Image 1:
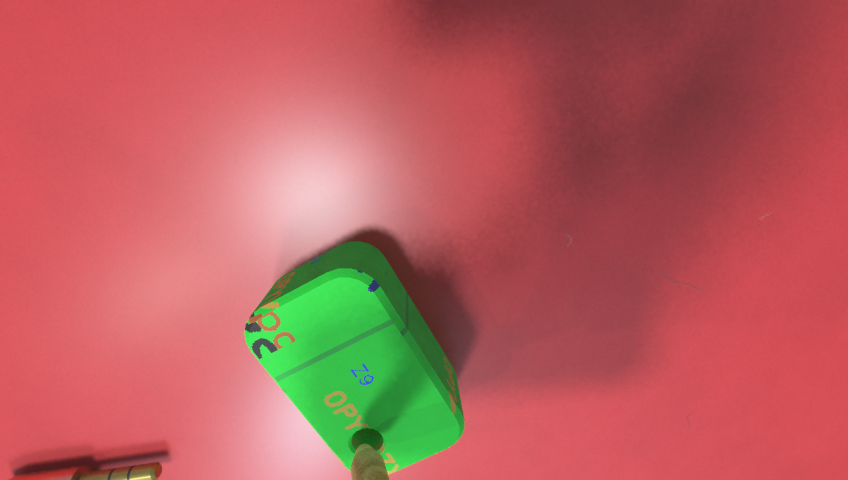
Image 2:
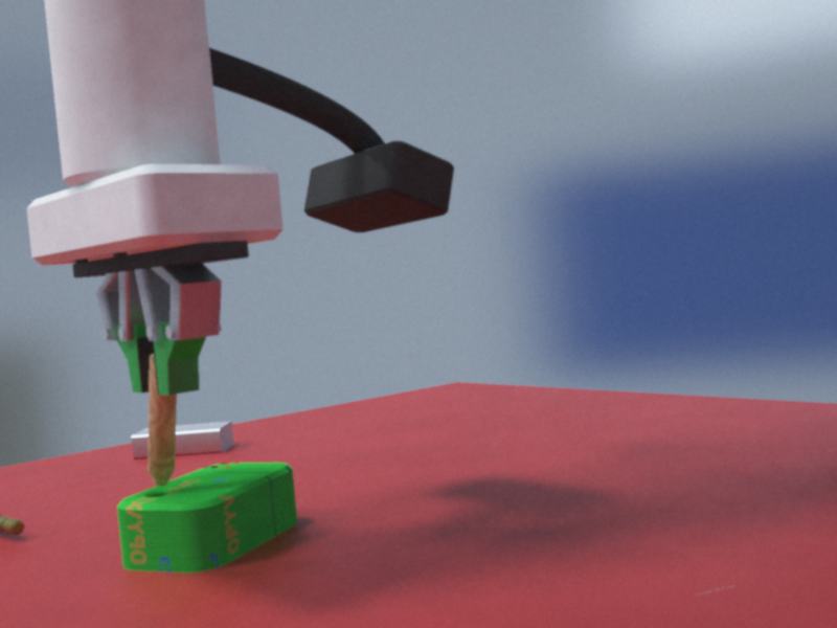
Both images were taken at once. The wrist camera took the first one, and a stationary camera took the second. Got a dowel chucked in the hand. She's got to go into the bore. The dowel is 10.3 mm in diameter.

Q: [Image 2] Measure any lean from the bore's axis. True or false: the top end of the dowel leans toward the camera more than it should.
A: True
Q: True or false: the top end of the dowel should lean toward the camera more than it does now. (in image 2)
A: False
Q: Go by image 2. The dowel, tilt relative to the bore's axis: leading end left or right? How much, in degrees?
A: left, 6.0°
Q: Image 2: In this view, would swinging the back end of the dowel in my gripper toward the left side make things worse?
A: No
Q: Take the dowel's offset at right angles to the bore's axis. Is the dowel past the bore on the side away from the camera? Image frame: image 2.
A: Yes
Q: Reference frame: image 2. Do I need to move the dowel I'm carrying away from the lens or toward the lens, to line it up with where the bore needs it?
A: I need to move it toward the lens.
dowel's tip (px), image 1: (363, 449)
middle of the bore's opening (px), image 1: (367, 443)
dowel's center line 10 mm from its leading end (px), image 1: (369, 476)
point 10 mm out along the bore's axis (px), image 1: (363, 469)
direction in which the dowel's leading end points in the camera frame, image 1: [-0.32, -0.31, 0.89]
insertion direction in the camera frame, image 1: [-0.04, -0.32, 0.95]
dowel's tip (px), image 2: (161, 483)
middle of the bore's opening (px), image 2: (160, 493)
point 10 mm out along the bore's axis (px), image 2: (157, 468)
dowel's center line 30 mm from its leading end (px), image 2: (162, 412)
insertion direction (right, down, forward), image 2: [0.09, 1.00, 0.04]
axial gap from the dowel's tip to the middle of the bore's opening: 4 mm
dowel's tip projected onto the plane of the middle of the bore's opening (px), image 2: (162, 492)
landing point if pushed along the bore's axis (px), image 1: (364, 440)
